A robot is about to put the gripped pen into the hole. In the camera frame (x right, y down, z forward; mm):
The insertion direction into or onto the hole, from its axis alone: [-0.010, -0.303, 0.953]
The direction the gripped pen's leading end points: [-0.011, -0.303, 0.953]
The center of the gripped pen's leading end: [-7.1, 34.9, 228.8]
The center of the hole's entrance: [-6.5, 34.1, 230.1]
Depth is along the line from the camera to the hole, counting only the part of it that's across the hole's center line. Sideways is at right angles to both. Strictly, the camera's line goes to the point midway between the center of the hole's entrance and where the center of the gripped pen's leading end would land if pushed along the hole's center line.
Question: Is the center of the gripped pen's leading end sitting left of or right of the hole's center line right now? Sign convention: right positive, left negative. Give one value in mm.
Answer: -0.6
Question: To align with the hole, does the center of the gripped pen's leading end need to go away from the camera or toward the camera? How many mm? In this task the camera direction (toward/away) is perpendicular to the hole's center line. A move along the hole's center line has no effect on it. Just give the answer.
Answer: 0.4 mm toward
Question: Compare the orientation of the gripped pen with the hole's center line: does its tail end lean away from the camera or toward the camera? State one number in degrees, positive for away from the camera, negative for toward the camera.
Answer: 0
